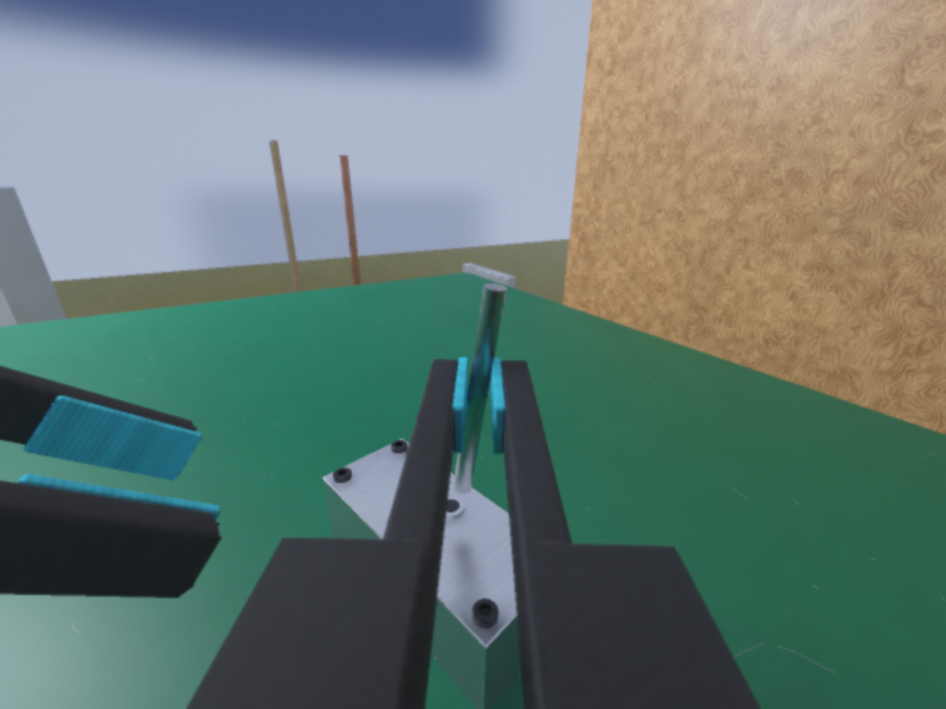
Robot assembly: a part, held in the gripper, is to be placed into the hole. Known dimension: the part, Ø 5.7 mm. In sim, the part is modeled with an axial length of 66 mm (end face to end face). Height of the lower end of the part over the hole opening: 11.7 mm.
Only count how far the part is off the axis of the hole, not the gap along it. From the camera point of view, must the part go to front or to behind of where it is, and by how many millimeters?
To behind, 4.7 mm
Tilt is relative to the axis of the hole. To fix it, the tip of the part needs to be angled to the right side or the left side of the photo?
It needs to be angled to the right side.
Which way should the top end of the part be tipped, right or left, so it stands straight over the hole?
It should be tipped left.
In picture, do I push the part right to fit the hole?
No
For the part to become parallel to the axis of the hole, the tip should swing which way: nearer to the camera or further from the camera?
Nearer
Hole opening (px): (450, 505)
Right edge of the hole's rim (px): (459, 505)
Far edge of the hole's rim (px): (450, 499)
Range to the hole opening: 14.6 cm
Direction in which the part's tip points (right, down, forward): [-0.14, 0.89, 0.44]
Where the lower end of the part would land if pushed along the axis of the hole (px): (462, 515)
